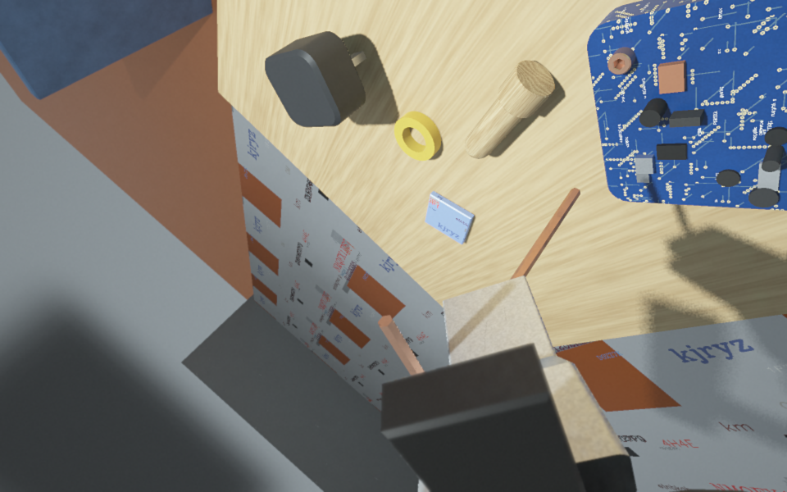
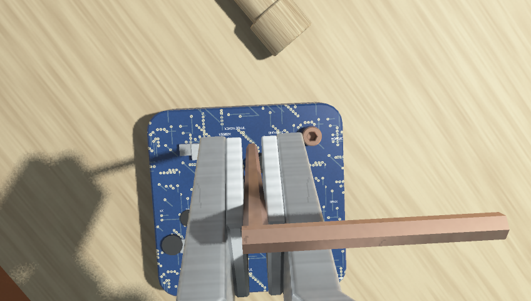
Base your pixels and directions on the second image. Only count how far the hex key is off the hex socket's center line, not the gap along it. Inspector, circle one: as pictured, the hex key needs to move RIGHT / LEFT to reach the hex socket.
Right
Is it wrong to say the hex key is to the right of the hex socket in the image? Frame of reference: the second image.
Yes
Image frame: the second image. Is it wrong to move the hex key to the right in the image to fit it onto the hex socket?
No
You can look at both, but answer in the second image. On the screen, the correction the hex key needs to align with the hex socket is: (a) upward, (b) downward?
(b) downward
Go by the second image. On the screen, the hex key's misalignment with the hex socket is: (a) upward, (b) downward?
(a) upward
